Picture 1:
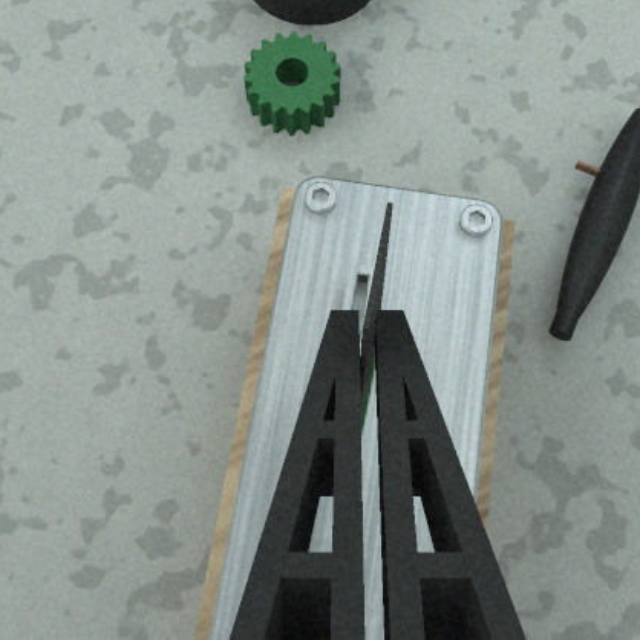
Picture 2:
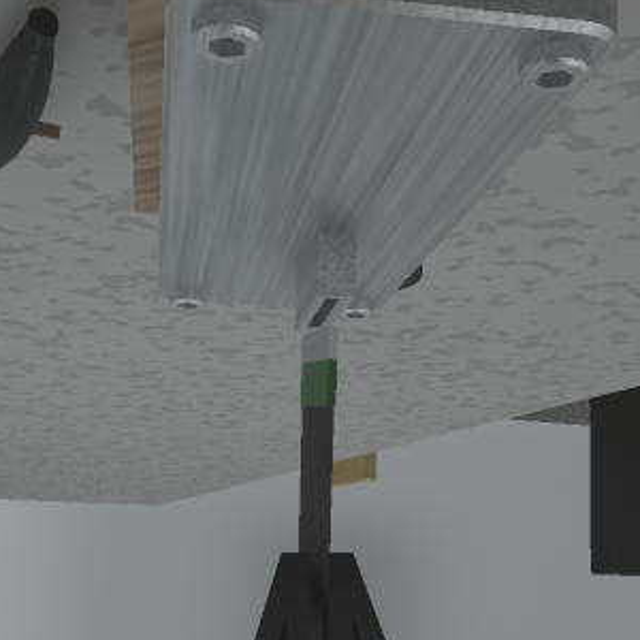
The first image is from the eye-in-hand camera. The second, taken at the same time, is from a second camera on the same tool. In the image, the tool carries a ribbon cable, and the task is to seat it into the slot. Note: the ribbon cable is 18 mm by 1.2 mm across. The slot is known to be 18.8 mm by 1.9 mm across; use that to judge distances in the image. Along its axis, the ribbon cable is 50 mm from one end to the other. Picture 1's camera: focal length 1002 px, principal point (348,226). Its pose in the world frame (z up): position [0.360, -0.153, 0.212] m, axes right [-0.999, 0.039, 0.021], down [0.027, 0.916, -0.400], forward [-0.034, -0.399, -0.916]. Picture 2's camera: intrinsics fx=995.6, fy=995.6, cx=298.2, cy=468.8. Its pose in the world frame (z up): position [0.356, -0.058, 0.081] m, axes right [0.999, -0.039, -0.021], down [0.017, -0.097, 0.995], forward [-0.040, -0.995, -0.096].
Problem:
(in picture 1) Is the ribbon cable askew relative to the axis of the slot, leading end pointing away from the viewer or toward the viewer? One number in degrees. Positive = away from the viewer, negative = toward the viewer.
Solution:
-9
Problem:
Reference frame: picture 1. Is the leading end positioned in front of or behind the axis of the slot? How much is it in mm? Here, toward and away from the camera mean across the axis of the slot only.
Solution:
19 mm in front
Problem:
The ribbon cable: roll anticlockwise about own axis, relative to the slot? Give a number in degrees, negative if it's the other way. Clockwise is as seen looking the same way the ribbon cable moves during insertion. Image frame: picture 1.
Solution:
-2
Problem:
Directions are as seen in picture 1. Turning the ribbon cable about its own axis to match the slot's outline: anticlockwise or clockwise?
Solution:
Anticlockwise
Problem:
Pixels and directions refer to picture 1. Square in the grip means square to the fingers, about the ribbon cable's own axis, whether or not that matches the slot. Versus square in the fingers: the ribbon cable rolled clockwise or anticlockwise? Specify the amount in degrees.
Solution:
10° clockwise
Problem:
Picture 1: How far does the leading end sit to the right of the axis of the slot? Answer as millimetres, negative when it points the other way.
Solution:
3
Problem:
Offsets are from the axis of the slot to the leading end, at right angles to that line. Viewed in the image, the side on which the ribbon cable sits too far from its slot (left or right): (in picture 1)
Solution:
Right
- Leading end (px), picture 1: (362,420)
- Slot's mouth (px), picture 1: (355,323)
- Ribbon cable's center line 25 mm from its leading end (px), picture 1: (369,353)
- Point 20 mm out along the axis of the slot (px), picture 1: (359,284)
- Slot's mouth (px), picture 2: (322,315)
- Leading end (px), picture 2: (319,331)
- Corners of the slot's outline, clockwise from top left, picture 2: (327,298), (340,299), (318,329), (307,328)
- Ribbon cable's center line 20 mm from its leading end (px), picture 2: (315,480)
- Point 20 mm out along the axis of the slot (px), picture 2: (320,444)
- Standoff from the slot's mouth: 7 mm
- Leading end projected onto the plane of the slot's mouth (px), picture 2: (320,280)
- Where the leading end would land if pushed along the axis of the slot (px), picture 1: (360,429)
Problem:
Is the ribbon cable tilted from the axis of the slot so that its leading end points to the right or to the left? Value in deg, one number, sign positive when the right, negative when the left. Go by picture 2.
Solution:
1
